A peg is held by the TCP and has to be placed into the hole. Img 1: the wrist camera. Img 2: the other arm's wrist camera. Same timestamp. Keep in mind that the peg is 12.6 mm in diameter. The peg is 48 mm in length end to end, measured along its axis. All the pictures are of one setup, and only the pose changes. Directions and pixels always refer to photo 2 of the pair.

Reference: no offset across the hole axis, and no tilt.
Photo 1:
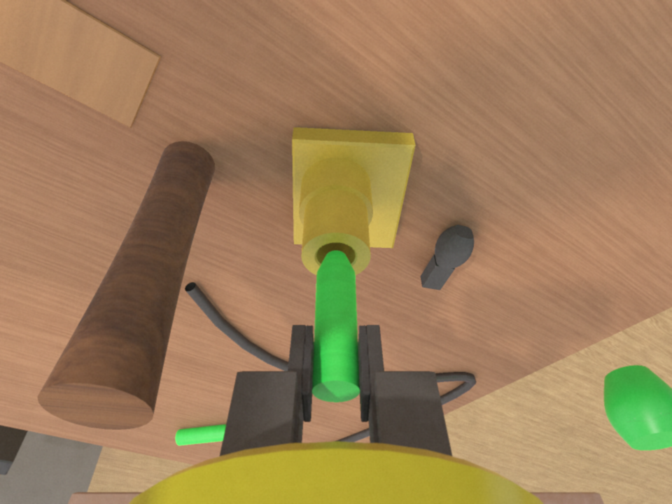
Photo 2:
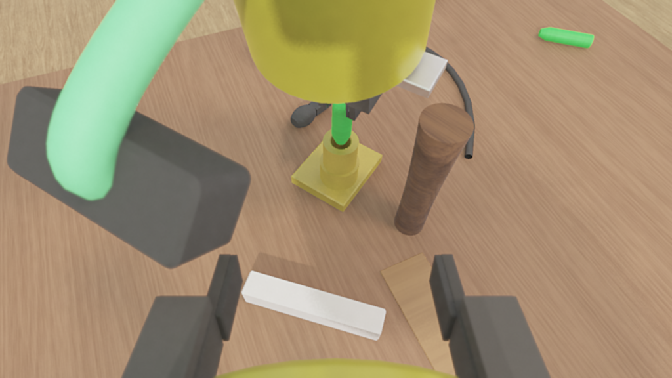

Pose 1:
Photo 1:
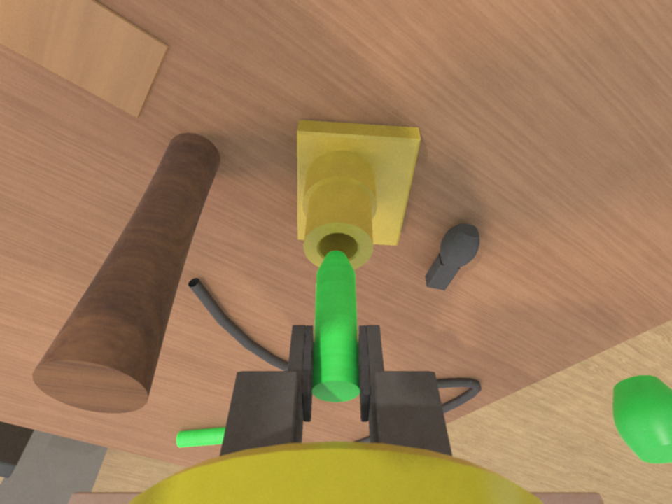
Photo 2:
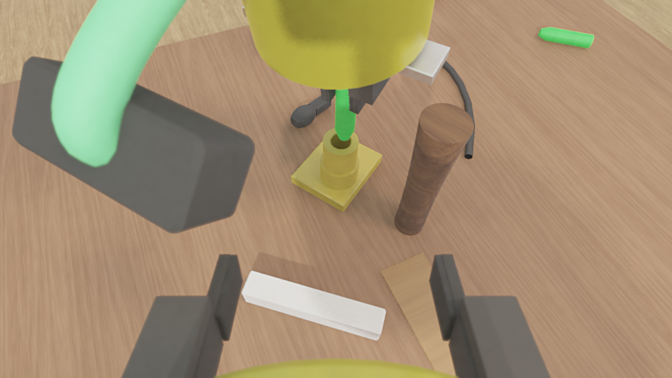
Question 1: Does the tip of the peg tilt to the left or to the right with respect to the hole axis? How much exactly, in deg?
right, 1 degree
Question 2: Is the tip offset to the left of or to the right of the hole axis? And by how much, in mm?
right, 2.0 mm
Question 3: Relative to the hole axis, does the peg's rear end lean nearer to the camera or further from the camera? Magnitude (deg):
further, 2 degrees
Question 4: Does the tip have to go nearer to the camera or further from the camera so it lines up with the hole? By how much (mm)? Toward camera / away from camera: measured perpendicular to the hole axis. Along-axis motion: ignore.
nearer, 2.4 mm
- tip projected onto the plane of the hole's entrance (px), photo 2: [344, 138]

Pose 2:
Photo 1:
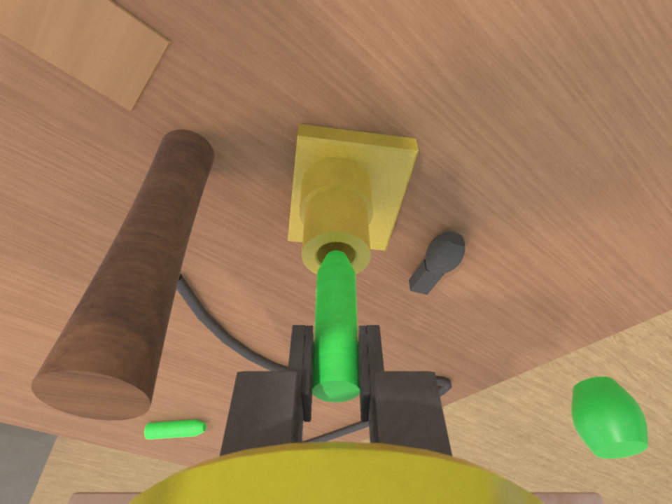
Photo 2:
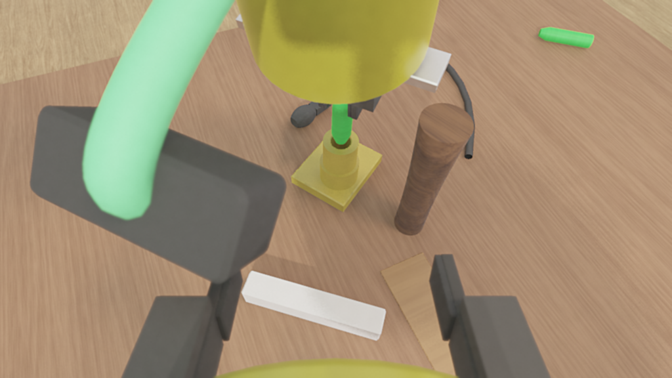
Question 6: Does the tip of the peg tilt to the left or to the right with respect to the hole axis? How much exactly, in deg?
0 degrees
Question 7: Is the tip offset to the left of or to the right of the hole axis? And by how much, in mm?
left, 0.1 mm
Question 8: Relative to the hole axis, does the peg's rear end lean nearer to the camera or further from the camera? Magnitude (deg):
0 degrees
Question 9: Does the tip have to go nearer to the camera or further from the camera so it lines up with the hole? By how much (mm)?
further, 0.1 mm
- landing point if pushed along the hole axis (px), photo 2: [340, 140]

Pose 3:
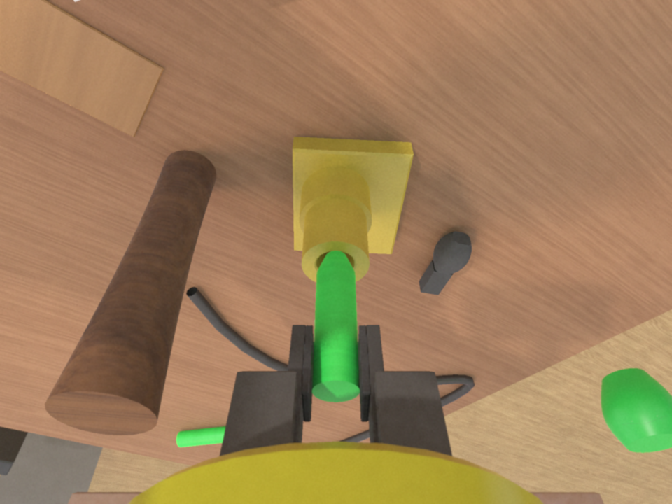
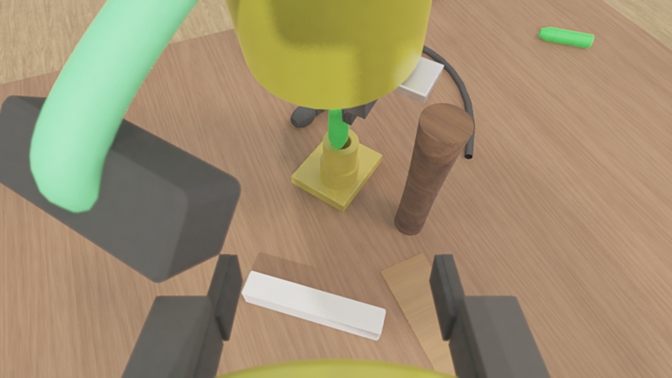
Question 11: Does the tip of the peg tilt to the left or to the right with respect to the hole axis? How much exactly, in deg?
0 degrees
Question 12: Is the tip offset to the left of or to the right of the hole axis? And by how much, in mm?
left, 2.0 mm
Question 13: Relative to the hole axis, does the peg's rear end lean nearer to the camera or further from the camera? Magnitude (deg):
0 degrees
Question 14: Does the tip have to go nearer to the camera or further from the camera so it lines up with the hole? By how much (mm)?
further, 3.5 mm
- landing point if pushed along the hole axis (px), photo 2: [337, 144]
